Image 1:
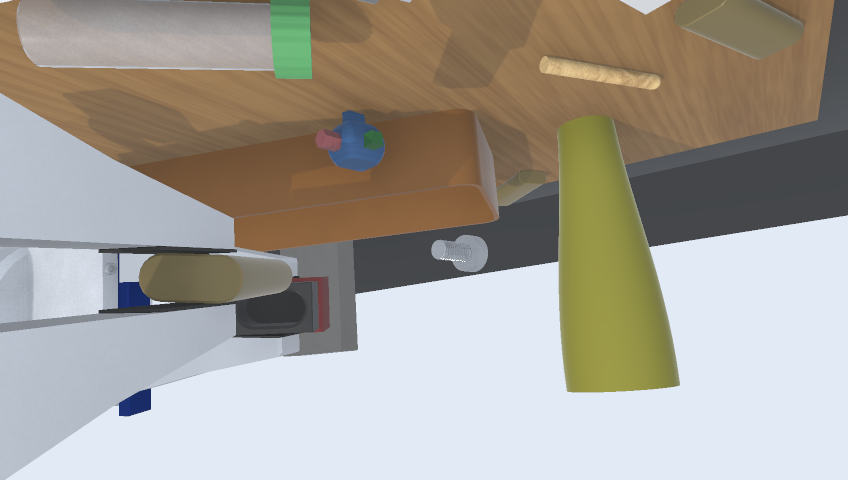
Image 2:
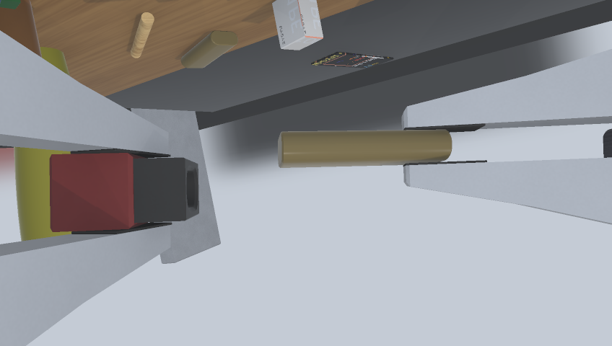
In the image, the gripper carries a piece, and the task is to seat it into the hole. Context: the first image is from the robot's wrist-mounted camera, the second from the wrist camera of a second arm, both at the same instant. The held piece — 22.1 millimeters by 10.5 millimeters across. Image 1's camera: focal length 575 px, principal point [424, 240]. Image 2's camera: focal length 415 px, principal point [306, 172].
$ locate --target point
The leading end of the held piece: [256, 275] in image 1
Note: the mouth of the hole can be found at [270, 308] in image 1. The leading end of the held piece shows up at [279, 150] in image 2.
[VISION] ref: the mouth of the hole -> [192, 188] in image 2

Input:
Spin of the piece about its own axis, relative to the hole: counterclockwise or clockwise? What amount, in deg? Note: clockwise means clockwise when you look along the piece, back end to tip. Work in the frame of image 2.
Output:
Clockwise, 4 degrees
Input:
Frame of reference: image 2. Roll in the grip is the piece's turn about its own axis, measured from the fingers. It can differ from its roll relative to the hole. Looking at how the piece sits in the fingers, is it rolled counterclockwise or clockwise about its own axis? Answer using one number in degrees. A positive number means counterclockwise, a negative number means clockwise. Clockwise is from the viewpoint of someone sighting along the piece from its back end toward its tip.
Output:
-4
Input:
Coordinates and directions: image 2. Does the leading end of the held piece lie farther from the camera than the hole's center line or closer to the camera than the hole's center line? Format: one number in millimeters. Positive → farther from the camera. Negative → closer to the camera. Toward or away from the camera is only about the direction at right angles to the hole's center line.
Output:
+3.0
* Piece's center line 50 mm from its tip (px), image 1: [200, 277]
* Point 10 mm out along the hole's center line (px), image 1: [263, 310]
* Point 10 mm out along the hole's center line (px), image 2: [224, 187]
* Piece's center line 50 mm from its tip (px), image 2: [422, 147]
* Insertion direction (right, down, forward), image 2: [-0.99, 0.03, -0.13]
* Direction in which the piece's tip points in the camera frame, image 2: [-0.99, 0.03, -0.13]
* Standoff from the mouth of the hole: 28.2 mm
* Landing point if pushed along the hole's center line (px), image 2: [193, 152]
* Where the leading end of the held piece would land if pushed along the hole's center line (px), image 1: [276, 274]
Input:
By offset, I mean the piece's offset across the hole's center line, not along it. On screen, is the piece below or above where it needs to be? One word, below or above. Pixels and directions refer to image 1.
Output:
above
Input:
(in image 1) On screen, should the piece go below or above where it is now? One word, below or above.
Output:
below
